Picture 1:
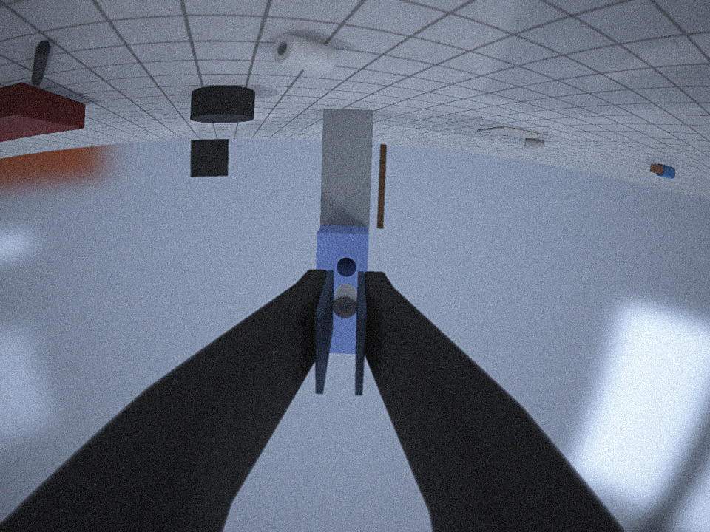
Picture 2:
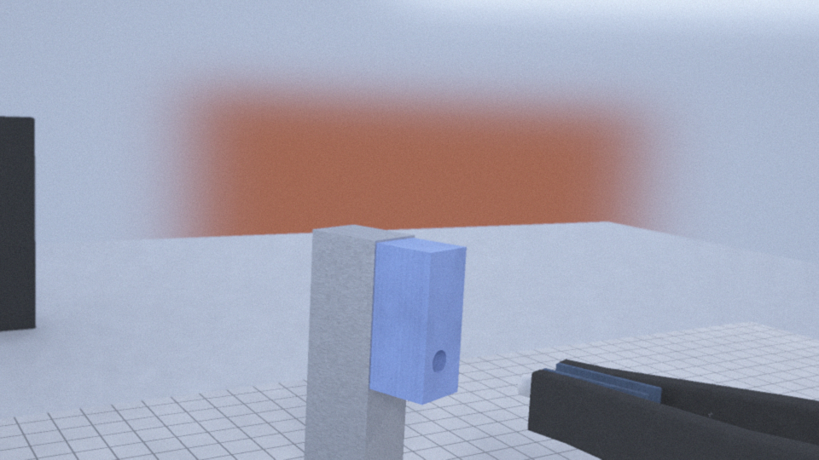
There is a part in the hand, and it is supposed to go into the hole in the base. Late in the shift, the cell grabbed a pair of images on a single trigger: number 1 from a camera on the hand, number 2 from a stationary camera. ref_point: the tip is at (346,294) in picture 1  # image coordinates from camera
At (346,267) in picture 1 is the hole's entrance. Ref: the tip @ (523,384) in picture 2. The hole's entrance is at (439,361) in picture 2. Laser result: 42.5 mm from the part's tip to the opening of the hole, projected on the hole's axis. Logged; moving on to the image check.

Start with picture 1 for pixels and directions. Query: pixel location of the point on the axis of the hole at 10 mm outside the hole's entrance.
(345,272)

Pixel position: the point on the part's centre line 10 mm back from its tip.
(345,302)

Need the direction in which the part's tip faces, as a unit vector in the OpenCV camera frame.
[0.01, -0.24, 0.97]

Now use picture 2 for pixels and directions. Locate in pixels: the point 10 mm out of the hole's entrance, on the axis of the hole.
(458,366)

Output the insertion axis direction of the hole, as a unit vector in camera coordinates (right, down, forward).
[-0.78, -0.13, 0.61]

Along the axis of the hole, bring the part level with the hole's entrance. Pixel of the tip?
(437,361)

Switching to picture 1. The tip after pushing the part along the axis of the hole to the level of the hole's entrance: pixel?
(348,267)

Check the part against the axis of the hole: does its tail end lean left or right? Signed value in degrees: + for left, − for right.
0

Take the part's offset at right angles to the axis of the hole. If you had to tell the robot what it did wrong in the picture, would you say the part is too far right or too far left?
I'd say it's too far right.

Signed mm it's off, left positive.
-1.1 mm
